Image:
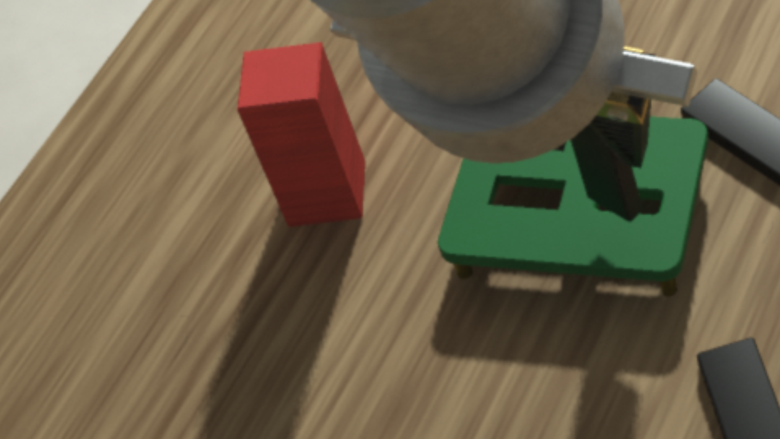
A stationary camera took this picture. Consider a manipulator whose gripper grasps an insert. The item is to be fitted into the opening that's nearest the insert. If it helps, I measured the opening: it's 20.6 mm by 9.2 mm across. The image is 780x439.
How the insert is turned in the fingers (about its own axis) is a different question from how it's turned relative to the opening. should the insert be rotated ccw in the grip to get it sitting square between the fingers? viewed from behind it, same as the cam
yes
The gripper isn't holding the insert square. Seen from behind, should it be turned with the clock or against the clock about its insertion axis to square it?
It should be turned against the clock.
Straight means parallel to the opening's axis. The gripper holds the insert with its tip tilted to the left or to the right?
The tip is tilted to the right.
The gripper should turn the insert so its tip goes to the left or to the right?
So the tip goes to the left.
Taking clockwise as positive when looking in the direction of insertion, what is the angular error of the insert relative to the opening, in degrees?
30°
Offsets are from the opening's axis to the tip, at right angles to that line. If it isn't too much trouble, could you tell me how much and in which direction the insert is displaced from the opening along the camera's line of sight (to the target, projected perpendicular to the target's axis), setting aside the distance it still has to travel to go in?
9.7 mm toward the camera
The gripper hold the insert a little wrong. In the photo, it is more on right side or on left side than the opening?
Left side
